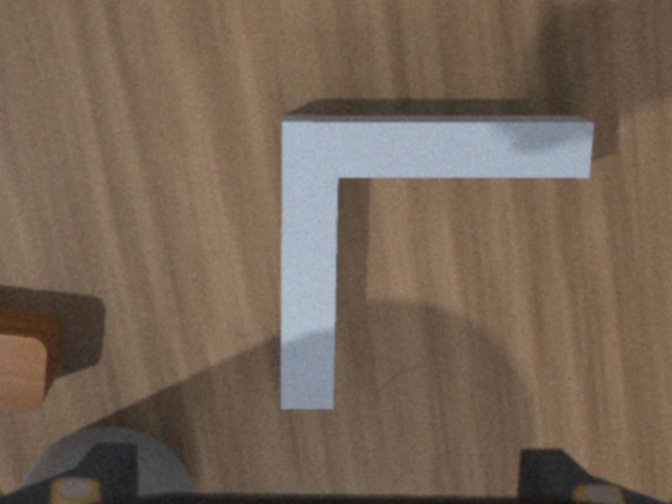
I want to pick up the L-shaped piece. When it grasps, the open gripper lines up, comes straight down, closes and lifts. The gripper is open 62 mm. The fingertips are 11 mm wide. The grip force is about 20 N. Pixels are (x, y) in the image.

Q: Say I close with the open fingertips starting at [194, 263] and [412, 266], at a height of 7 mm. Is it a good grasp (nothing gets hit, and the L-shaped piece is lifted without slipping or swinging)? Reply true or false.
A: true
